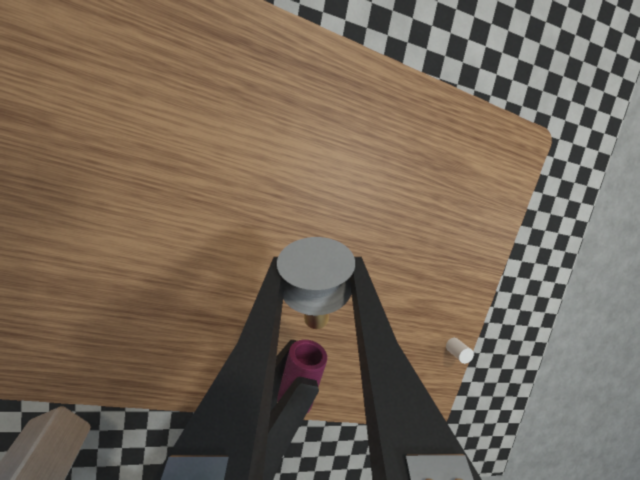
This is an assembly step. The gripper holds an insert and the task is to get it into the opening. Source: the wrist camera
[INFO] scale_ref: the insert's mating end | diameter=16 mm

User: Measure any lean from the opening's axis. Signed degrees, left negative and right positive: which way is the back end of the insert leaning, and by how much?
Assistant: -10°

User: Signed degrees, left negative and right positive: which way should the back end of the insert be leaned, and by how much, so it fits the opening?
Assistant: +10°

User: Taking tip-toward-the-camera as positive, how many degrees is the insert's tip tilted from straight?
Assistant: -17 degrees

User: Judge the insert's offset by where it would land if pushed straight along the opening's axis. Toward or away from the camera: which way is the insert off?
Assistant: Away from the camera

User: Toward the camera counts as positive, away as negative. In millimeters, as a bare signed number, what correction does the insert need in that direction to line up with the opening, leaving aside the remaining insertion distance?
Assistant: 10.3
